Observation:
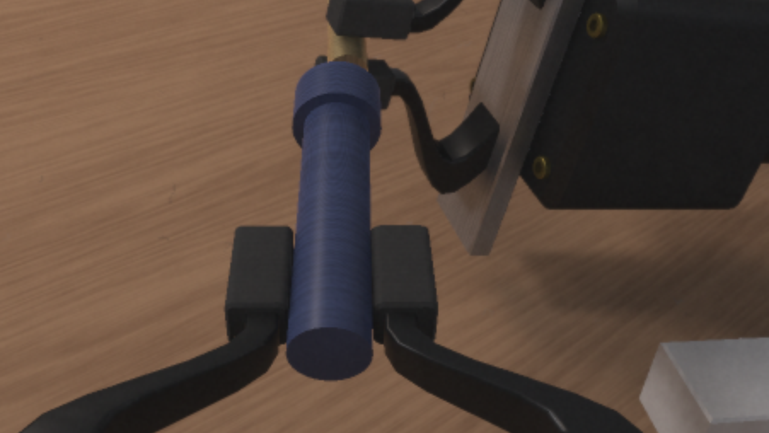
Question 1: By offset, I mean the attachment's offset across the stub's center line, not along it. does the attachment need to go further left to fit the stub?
no

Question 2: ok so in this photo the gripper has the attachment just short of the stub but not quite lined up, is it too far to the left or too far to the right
too far to the left

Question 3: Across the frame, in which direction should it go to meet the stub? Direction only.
right

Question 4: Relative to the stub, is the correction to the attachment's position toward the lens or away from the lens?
Away from the lens

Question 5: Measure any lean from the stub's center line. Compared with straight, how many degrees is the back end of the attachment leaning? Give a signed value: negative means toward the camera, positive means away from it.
+5°

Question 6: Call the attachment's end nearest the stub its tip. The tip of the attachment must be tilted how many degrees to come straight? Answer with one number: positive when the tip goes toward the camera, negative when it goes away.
-5°
